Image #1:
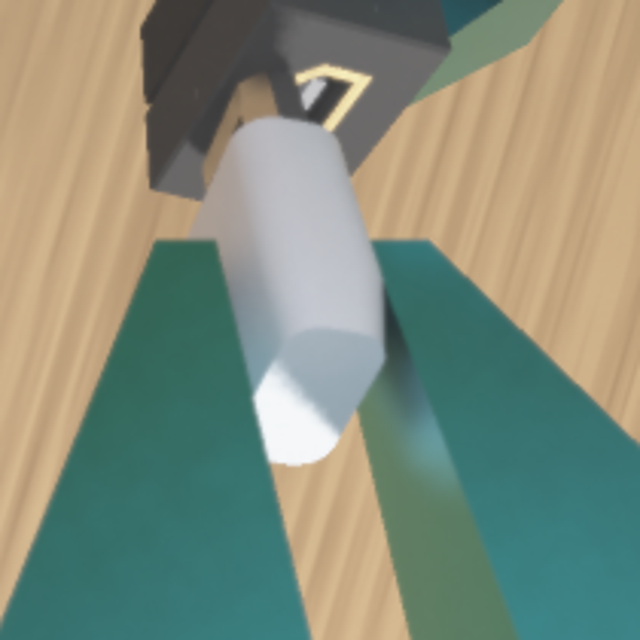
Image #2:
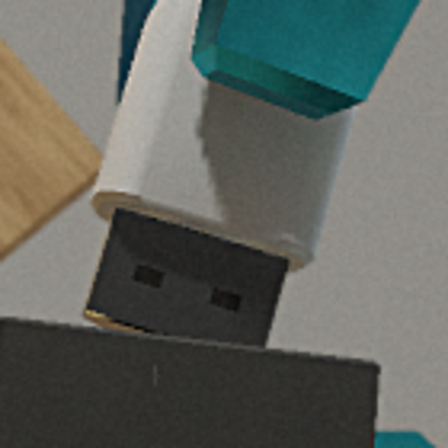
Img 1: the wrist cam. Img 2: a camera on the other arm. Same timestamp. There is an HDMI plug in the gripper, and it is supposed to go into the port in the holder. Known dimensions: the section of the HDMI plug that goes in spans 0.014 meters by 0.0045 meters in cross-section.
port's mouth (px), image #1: (292, 126)
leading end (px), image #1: (242, 129)
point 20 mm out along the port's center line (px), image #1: (319, 310)
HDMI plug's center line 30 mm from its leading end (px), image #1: (304, 385)
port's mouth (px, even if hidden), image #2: (174, 355)
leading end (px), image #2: (167, 344)
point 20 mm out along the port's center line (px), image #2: (199, 103)
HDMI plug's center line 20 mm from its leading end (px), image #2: (235, 111)
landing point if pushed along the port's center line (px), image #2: (165, 364)
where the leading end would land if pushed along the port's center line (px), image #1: (241, 115)
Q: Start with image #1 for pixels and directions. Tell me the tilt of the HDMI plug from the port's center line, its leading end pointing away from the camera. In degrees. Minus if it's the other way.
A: 9
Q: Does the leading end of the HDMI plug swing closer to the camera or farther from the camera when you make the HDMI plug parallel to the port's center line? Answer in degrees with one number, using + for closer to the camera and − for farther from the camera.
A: 9
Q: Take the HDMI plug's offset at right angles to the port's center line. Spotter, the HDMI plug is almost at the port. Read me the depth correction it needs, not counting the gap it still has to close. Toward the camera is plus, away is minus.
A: -2.3 mm
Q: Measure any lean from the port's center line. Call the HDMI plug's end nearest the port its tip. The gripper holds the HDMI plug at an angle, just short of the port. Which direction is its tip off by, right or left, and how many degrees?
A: Left, 5 degrees
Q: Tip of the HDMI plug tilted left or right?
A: Left
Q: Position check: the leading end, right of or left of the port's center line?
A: left
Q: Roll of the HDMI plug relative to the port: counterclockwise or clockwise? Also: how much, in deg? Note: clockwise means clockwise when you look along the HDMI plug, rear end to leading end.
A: counterclockwise, 4°
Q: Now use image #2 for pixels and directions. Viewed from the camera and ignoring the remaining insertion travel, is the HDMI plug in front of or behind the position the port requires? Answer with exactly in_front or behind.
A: behind
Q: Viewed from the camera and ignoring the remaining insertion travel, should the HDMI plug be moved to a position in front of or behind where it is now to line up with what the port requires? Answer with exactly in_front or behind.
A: in_front
